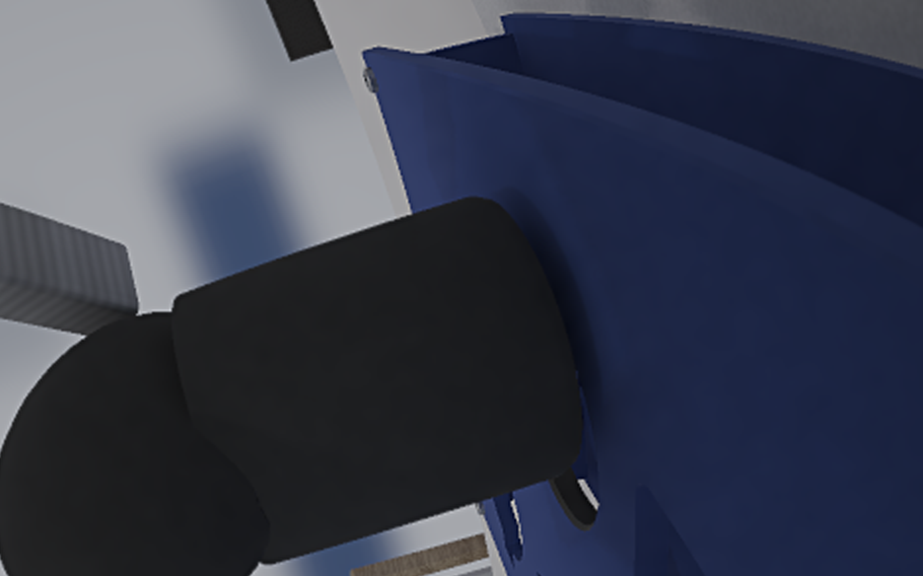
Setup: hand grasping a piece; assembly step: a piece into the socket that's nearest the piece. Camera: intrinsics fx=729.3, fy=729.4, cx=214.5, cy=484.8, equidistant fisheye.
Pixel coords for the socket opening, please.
(546,399)
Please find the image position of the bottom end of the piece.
(526,332)
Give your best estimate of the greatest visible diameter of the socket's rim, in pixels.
265 px
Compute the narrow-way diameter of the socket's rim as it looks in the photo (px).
60 px
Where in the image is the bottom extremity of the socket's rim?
(578,525)
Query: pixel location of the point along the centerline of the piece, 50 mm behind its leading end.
(82,478)
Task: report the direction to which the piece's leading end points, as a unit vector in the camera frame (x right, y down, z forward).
[0.93, -0.29, -0.23]
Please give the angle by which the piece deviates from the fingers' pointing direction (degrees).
69°
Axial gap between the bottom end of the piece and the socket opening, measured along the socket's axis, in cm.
0.3 cm
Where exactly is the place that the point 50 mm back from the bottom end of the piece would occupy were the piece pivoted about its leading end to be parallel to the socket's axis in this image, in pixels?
(80,468)
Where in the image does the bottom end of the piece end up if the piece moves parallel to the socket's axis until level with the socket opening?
(550,325)
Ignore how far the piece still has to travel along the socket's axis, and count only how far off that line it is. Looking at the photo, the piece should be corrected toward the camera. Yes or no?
No
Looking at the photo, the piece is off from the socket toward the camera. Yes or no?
Yes
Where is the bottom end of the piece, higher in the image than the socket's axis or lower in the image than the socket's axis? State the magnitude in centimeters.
higher, 0.8 cm
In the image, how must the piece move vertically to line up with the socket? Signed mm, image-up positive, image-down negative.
-8 mm
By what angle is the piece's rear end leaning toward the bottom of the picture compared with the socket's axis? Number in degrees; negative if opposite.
1
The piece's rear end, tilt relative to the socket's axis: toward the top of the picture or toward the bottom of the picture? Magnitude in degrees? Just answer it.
down, 1°
